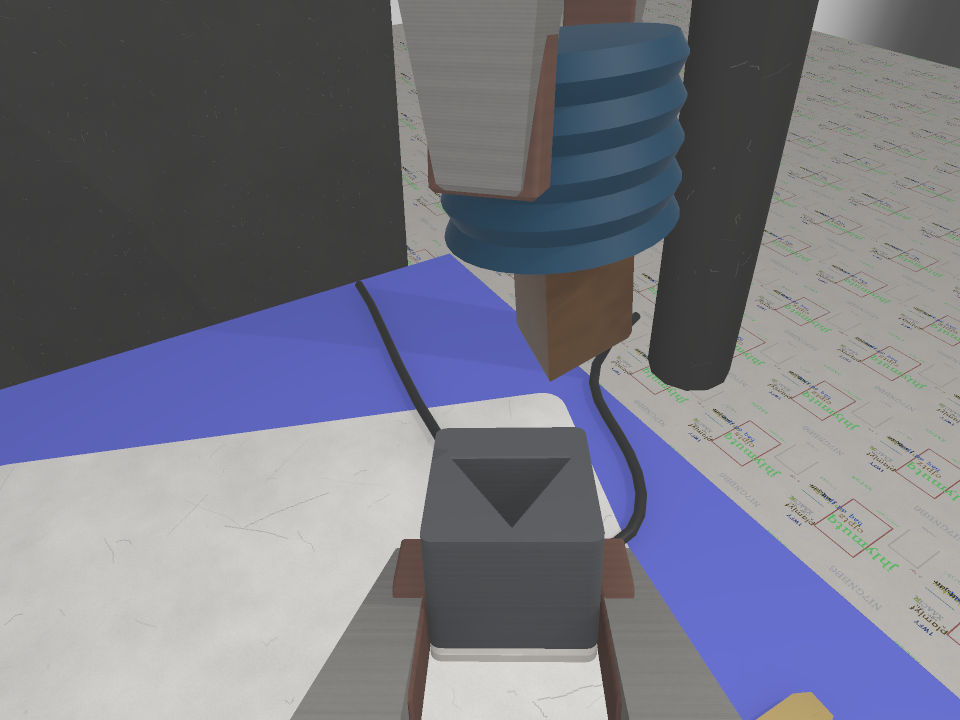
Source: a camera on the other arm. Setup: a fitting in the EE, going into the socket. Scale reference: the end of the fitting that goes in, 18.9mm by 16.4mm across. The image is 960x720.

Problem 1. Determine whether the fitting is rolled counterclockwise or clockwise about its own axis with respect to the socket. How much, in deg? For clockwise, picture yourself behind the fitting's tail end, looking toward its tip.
17° clockwise

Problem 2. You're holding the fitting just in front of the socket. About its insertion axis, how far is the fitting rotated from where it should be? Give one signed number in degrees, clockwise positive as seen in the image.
+17°

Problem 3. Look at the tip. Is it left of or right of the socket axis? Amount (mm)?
8.7 mm right

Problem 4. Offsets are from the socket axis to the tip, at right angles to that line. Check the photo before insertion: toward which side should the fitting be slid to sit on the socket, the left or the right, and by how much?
The left, 8.7 mm

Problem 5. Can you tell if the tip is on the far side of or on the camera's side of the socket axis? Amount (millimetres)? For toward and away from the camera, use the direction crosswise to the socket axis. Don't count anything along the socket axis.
3.4 mm to the far side

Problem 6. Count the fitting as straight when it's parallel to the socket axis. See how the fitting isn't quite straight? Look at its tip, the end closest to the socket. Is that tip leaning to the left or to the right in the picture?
Right

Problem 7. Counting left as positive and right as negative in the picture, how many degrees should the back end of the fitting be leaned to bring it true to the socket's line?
-2°

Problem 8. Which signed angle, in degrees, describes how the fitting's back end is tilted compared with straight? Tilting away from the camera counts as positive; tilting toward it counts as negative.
-2°

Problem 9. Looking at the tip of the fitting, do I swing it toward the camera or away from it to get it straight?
Toward
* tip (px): (565, 348)
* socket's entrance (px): (511, 477)
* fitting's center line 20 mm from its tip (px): (563, 225)
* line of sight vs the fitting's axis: 62°
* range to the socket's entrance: 11.7 cm

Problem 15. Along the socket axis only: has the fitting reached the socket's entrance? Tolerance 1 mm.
no
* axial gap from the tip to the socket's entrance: 22.7 mm
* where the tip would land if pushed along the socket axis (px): (562, 467)
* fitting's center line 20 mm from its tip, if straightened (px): (569, 223)
